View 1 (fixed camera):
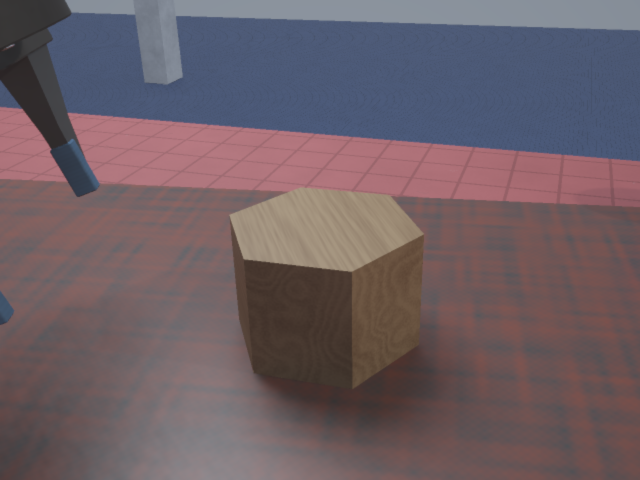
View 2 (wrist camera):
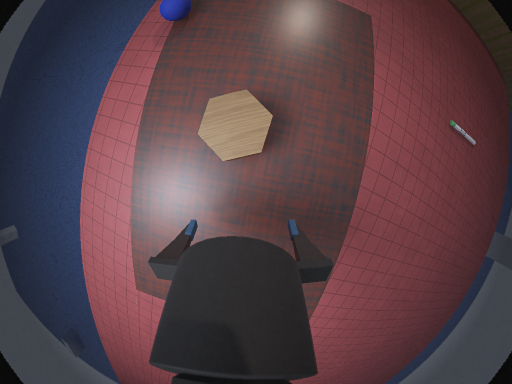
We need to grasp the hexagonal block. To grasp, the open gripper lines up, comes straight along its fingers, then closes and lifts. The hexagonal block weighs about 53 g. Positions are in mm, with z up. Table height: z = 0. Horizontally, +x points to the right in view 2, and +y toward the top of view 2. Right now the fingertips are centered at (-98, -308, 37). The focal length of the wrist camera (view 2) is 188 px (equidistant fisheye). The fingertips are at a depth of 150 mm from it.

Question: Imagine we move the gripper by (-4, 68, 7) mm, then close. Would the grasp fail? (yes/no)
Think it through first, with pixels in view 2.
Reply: Open fingertips: (186, 138) and (286, 136)
Their height above the table: 43 mm
Way in: clear.
Between the pads: nothing. They close 5 mm short of it.
Answer: yes

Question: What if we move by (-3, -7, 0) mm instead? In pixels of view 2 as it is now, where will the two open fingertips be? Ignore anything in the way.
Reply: (194, 230) and (284, 230)

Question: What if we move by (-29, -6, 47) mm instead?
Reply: (139, 251) and (251, 258)

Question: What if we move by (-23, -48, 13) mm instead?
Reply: (175, 276) and (259, 281)

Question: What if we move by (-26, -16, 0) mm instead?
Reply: (172, 238) and (256, 241)
